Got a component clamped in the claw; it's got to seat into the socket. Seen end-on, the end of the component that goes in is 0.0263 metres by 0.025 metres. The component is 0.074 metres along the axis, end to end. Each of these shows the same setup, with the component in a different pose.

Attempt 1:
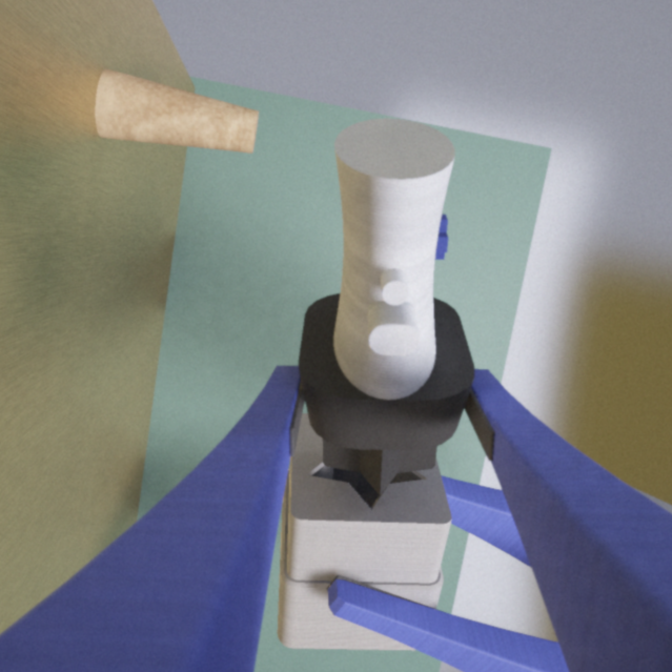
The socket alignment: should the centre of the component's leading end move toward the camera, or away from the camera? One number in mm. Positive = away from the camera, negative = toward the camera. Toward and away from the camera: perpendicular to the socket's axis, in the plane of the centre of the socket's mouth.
3.2

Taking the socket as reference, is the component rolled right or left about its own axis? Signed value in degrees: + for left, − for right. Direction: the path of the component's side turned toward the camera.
4

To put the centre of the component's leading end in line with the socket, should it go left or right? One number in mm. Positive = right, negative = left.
-2.7

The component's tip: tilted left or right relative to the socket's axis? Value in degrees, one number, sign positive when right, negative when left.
4

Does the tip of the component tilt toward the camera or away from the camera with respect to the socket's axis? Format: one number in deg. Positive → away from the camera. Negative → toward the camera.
1

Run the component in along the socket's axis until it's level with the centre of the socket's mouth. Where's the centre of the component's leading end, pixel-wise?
(375, 473)

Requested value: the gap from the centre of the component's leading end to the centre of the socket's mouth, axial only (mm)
5.7 mm

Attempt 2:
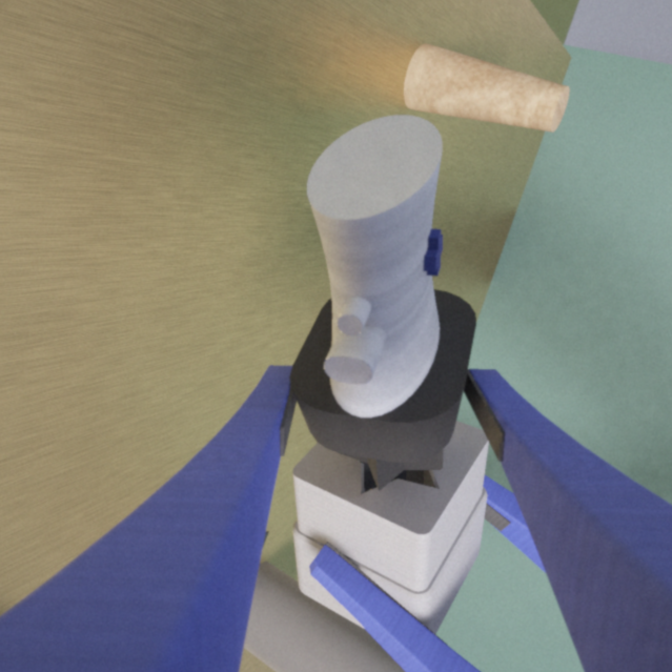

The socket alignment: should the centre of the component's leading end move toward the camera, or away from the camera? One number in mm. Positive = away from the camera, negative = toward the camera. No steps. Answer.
2.0

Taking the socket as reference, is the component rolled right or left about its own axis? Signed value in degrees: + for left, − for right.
-16

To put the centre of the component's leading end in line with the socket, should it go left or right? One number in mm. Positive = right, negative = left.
0.4

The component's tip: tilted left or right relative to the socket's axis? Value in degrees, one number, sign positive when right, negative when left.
3

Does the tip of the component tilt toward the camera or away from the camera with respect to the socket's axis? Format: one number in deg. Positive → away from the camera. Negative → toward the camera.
5

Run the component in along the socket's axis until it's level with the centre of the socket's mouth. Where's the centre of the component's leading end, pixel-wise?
(391, 458)

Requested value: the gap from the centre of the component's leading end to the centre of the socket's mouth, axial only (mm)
3.4 mm

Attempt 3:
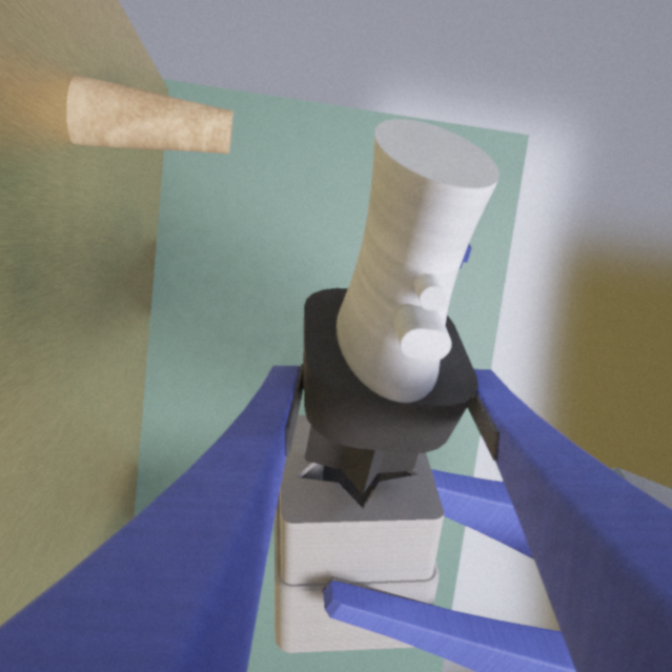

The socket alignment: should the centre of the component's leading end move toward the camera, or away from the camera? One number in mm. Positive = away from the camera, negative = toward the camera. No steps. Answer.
2.1

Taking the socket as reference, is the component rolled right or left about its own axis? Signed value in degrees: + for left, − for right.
2

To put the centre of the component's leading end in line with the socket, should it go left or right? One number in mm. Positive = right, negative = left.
-0.4

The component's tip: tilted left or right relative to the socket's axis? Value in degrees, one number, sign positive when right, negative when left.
-7

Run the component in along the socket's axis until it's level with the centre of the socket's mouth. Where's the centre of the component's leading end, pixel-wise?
(356, 468)

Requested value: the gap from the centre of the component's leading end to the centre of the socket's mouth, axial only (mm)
4.4 mm

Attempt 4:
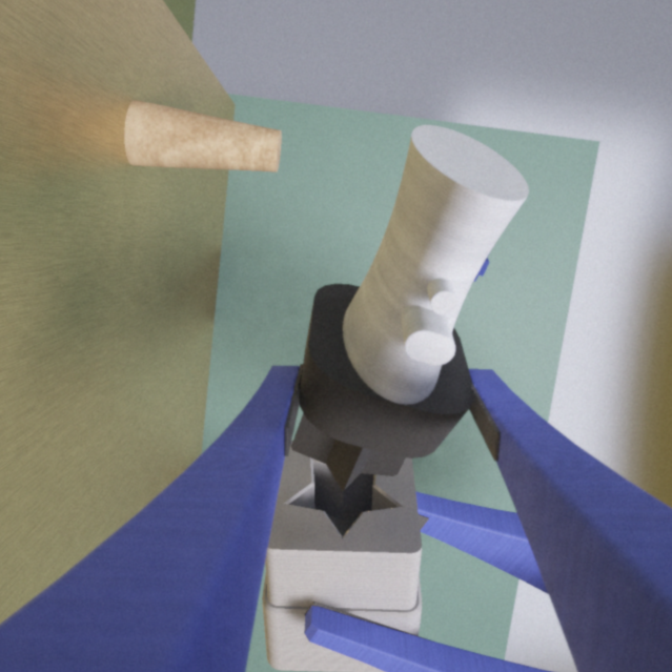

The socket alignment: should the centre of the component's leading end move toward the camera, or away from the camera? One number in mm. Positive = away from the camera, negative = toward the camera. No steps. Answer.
2.2

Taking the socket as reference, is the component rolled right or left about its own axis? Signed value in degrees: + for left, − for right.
0

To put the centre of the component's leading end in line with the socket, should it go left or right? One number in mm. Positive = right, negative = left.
0.1

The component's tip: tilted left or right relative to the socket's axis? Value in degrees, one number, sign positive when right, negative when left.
-17

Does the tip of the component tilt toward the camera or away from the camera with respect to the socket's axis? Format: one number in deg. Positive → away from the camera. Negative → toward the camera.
0

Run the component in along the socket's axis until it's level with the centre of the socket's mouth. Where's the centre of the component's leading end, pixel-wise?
(343, 497)

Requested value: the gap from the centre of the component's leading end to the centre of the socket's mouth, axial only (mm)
15.0 mm

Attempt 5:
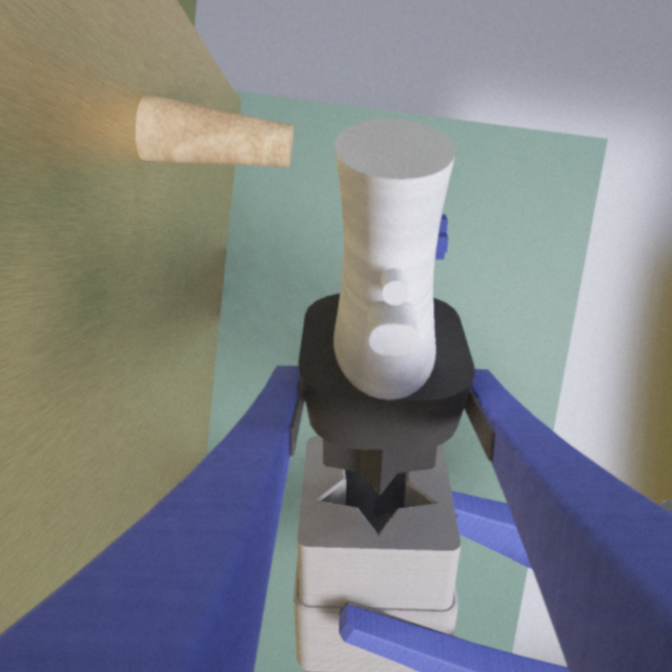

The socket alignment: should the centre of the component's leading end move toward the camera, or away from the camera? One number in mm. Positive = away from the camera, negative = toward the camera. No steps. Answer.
0.0

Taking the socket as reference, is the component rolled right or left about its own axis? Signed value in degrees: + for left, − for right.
0

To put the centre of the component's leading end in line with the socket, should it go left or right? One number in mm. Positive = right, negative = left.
0.0

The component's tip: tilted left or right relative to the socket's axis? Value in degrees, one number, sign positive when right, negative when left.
0

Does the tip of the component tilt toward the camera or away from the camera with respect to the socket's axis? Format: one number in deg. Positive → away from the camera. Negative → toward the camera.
0

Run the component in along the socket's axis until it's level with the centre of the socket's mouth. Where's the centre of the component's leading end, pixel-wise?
(376, 487)

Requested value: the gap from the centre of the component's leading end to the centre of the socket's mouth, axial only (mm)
10.2 mm

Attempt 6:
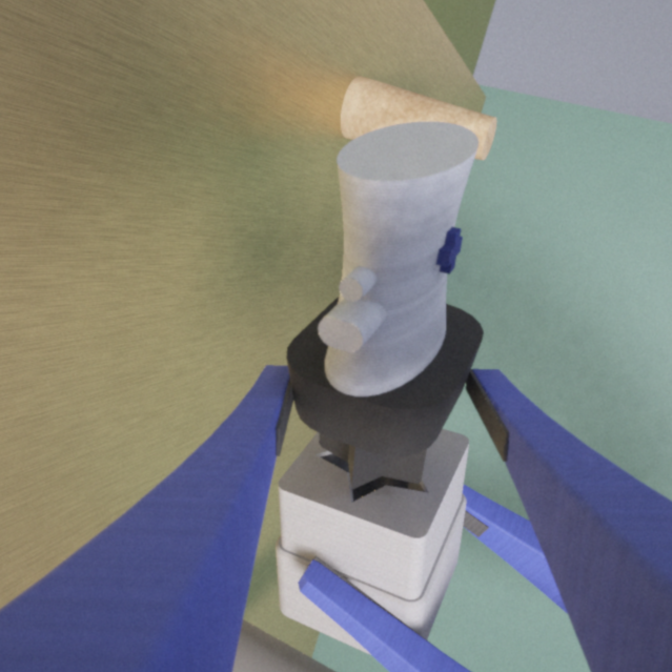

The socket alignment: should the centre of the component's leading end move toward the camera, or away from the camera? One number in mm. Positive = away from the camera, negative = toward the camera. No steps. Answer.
2.3

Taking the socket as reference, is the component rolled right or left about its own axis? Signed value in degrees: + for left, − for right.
0

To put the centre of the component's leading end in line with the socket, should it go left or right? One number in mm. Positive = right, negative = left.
0.7

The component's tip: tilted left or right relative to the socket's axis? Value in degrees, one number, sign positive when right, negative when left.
-3

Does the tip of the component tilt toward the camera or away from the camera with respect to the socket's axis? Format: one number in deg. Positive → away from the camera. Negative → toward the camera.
1

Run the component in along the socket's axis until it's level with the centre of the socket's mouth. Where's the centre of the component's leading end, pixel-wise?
(374, 466)

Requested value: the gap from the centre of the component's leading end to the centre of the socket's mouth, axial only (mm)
4.0 mm

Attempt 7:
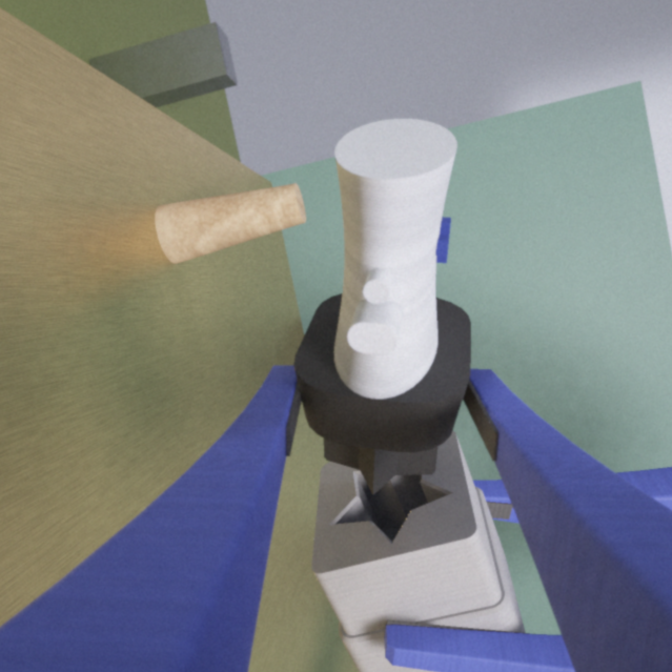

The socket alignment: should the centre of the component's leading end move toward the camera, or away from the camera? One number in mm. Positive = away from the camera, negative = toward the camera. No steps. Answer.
-5.9

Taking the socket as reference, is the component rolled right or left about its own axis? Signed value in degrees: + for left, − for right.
9

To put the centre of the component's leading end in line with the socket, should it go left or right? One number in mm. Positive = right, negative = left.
-1.8

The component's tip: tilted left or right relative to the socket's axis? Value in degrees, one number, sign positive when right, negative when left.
-19

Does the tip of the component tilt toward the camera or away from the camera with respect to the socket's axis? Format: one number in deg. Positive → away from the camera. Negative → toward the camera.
9

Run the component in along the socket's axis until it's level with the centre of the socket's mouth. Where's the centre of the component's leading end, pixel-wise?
(389, 477)

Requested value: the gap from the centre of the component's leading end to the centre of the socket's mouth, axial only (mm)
6.9 mm

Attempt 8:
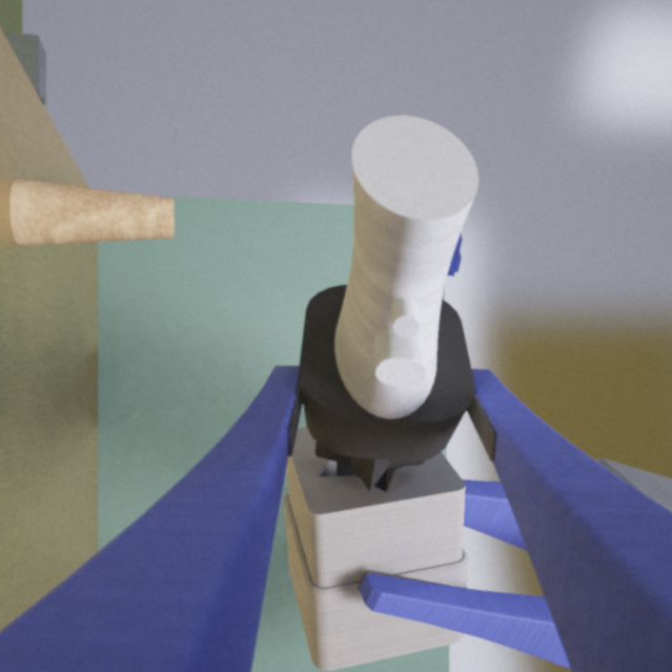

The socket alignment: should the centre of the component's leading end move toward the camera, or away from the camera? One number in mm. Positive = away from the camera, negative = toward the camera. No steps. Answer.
2.2

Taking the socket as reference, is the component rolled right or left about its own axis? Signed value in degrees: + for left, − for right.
15

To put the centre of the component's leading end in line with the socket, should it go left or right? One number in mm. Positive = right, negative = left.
-0.3

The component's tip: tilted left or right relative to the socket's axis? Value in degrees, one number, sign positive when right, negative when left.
-7

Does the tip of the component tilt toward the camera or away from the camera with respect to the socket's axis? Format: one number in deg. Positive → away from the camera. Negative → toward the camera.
17

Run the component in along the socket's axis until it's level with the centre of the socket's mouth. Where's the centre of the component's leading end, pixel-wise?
(369, 461)

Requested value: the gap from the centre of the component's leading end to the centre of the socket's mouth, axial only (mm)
3.9 mm
